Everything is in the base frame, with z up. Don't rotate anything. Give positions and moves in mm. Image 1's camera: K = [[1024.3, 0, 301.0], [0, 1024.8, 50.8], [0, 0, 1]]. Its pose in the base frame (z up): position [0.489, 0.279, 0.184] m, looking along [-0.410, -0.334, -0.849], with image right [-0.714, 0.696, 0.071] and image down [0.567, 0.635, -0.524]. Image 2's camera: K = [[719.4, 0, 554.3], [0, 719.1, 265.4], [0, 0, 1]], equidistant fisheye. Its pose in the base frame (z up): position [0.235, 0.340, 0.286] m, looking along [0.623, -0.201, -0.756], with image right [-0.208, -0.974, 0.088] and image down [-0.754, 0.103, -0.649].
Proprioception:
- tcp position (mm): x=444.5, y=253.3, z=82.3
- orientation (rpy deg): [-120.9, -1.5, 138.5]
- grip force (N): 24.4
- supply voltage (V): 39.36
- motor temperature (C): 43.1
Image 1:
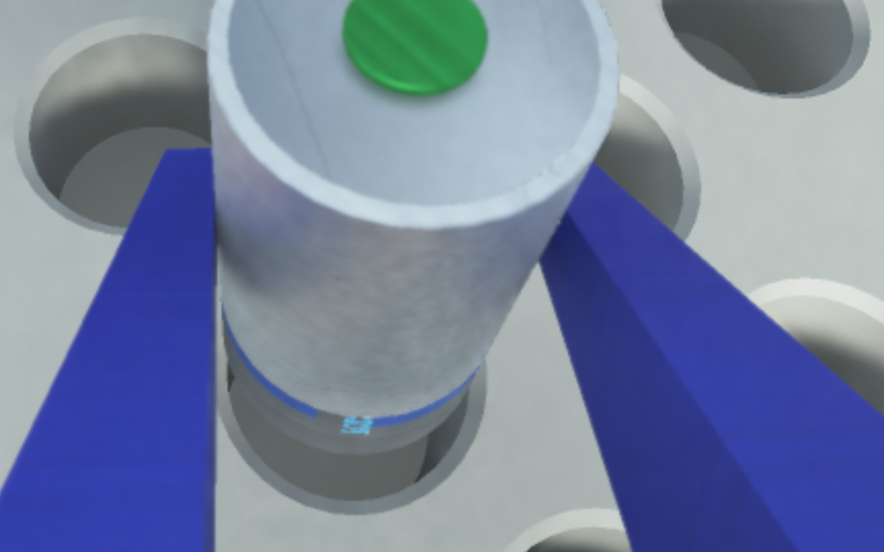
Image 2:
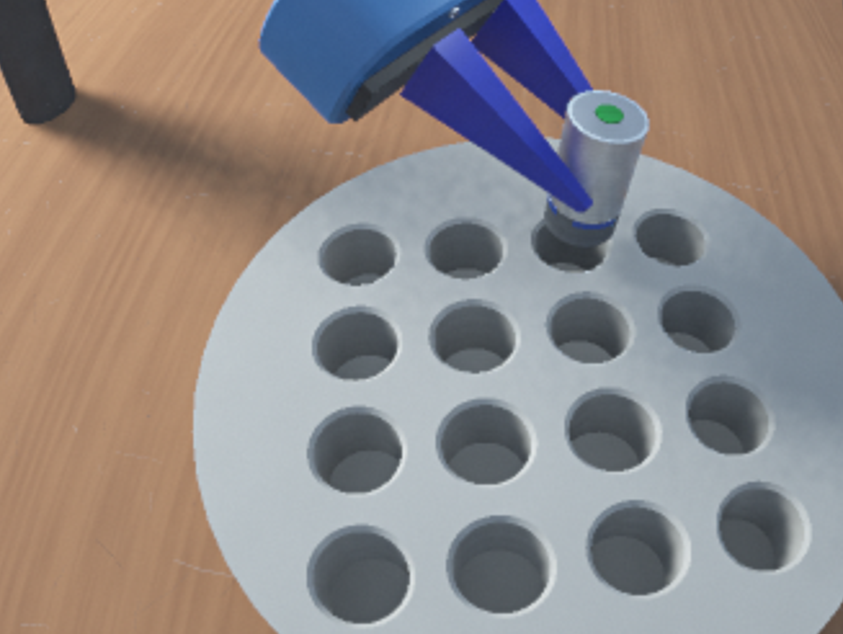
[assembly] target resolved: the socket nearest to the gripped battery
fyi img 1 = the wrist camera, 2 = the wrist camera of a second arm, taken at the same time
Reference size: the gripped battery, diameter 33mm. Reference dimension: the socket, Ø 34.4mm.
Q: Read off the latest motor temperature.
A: 43.1 C

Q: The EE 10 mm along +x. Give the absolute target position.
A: x=454.5, y=253.3, z=82.3
